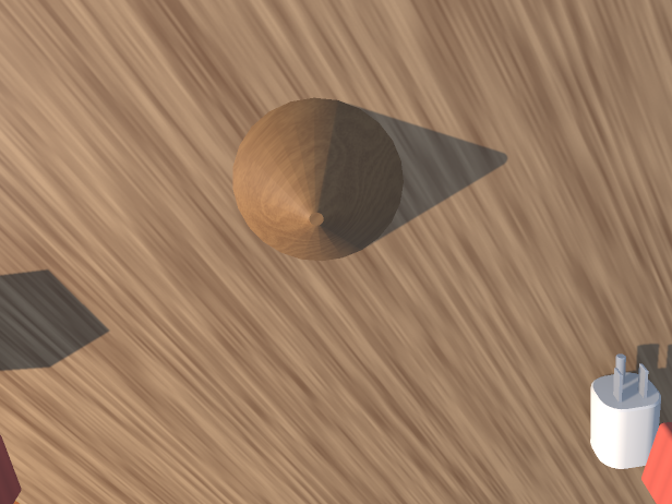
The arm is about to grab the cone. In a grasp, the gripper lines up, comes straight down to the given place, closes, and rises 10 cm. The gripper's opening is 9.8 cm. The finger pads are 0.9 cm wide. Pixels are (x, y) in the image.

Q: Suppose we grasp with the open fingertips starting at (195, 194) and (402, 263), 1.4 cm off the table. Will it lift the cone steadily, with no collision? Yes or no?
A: No
